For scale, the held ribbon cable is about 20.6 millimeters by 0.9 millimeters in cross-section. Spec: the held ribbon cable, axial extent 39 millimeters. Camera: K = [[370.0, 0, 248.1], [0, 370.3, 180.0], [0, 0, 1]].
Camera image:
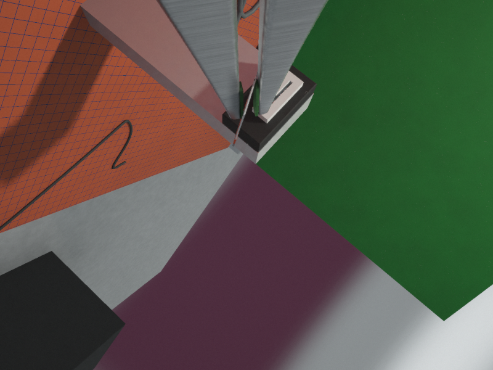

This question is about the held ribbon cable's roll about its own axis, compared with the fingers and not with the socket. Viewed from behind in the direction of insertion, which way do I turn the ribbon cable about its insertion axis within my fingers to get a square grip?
Anticlockwise

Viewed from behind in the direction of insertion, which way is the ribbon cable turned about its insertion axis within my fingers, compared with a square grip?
Clockwise

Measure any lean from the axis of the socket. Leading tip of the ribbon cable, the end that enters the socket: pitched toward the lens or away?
Away

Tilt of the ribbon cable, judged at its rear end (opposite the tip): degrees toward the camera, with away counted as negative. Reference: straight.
3°

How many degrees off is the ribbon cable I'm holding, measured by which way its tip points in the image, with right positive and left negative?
-6°

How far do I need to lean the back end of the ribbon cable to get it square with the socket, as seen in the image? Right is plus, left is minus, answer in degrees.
-6°

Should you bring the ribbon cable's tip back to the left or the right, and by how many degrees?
The right, 6°

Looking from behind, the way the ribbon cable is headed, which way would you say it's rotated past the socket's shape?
Counterclockwise.

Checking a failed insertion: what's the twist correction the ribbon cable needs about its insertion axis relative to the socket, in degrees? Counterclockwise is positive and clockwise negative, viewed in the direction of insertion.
-25°

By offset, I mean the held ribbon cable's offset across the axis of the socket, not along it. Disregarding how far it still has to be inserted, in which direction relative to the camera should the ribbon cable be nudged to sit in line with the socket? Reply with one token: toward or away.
away

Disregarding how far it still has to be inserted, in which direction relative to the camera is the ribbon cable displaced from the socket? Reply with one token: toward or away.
toward

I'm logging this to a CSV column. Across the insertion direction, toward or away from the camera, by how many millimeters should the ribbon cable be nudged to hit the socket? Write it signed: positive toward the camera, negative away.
-26

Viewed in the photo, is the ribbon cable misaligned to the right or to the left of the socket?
Left

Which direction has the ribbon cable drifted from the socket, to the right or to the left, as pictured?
It has drifted to the left.
